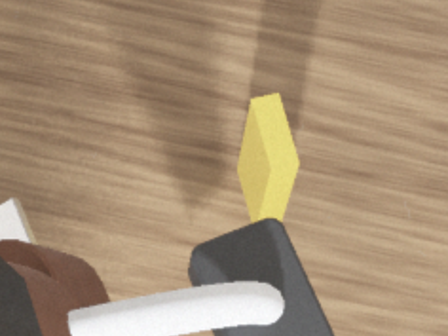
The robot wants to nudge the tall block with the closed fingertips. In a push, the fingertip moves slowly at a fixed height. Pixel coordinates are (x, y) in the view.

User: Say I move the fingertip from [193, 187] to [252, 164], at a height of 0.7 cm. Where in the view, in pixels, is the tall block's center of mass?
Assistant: [266, 166]

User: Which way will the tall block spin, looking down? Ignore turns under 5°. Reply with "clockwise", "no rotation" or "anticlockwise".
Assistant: clockwise
